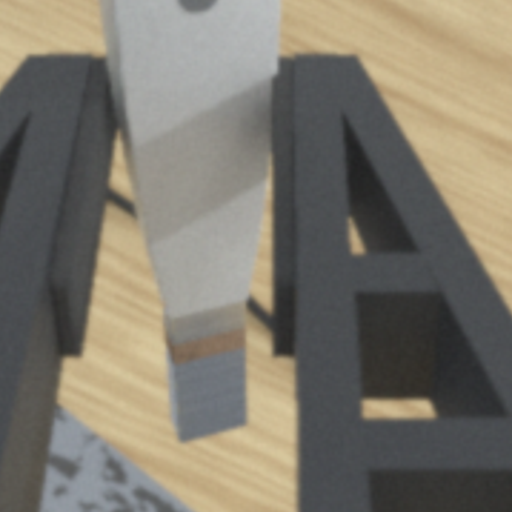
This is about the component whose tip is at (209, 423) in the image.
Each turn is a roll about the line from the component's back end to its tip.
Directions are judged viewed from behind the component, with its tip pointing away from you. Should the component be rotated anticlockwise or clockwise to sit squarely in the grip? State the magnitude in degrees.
clockwise, 19 degrees
